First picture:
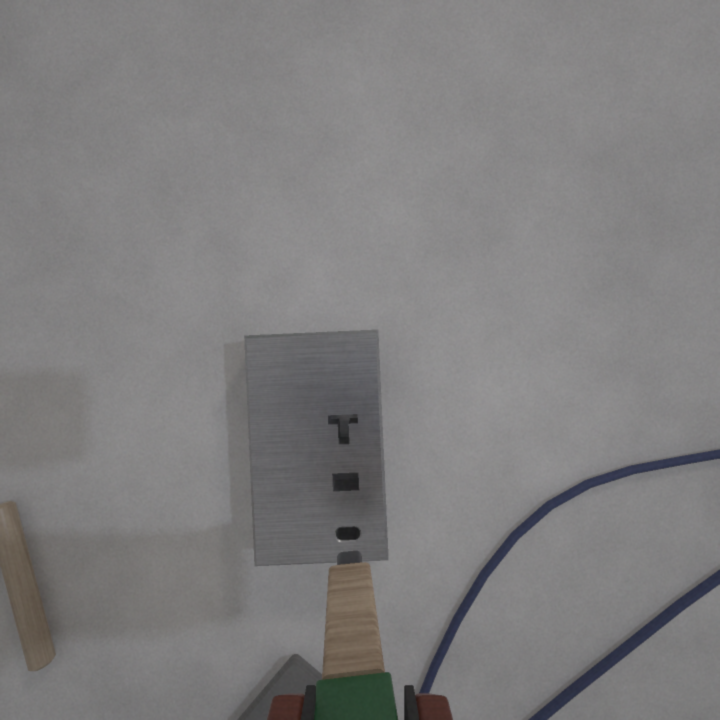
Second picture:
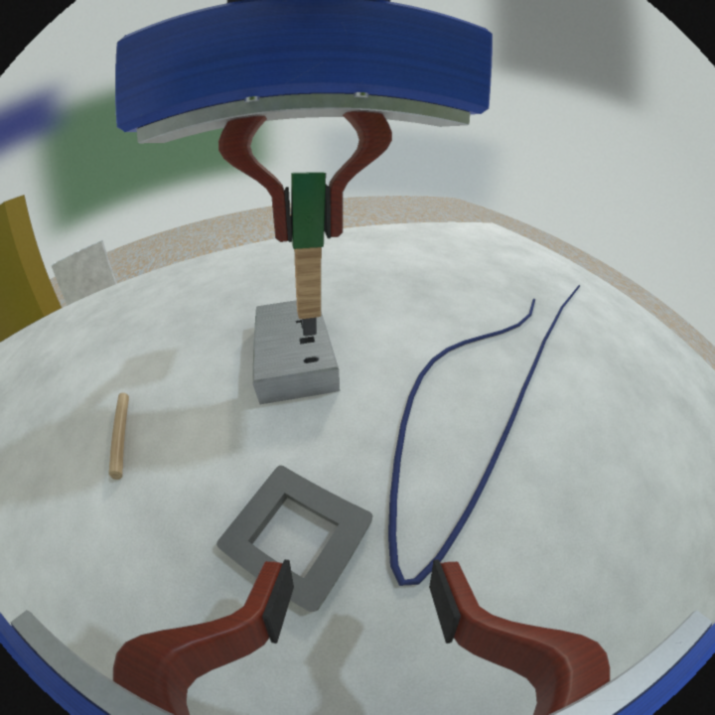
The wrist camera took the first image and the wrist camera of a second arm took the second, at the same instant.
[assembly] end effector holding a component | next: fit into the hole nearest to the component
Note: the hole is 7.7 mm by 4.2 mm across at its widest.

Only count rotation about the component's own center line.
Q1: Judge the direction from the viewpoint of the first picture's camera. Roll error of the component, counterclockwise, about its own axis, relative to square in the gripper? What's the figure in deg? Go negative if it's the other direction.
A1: 4.4

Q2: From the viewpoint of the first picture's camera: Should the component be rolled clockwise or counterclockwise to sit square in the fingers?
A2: Clockwise
